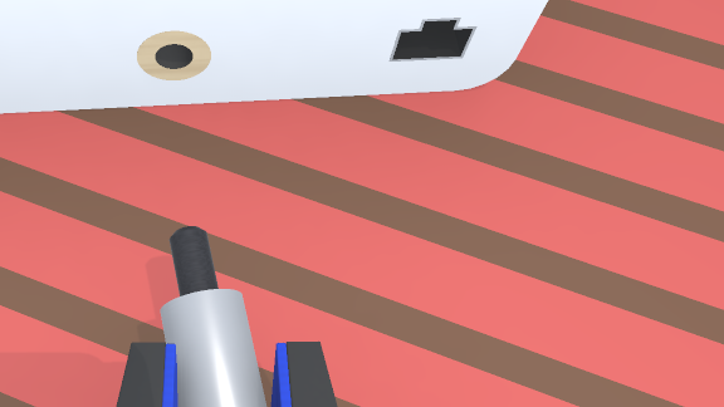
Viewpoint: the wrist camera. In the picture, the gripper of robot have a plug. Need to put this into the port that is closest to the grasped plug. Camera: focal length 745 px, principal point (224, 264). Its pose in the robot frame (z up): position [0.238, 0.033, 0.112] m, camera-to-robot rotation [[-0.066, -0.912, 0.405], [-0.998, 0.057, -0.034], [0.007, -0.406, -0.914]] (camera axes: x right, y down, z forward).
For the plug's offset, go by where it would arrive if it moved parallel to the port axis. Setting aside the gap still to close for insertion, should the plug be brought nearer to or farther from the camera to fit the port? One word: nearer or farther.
farther

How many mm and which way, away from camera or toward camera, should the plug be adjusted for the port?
2.8 mm away from the camera.

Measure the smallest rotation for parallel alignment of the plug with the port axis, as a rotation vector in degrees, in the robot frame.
[0, 4, -8]

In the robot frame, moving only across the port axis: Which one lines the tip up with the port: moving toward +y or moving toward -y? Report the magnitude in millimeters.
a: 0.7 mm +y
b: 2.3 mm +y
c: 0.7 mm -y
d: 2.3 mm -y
a

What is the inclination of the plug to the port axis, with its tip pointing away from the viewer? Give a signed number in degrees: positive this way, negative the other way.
-4

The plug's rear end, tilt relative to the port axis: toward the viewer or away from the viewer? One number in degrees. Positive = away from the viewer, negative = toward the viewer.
4

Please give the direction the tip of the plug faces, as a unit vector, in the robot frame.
[0.99, 0.13, 0.07]

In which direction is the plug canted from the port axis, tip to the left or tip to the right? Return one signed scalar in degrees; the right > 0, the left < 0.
-8

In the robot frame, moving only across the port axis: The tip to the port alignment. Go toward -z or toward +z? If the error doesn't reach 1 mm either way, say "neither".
-z
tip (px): (187, 231)
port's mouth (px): (174, 56)
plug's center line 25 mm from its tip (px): (221, 403)
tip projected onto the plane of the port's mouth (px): (177, 45)
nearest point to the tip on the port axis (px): (183, 240)
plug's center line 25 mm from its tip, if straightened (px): (196, 403)
